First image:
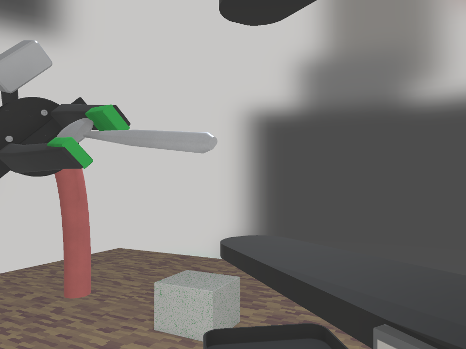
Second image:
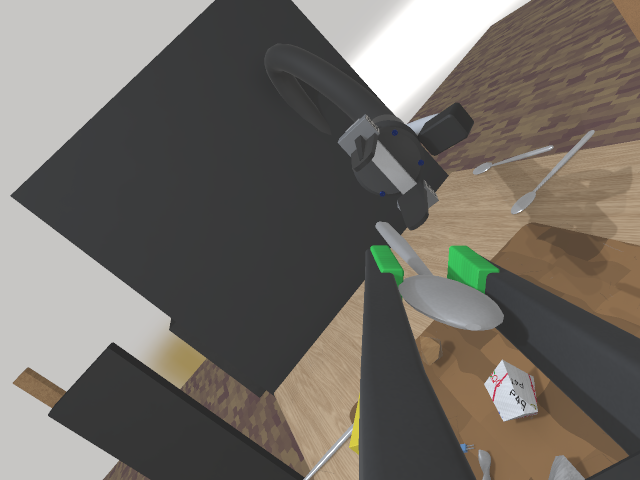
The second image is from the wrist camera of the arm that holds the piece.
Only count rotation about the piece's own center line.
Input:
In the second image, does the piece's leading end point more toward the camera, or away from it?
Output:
Away
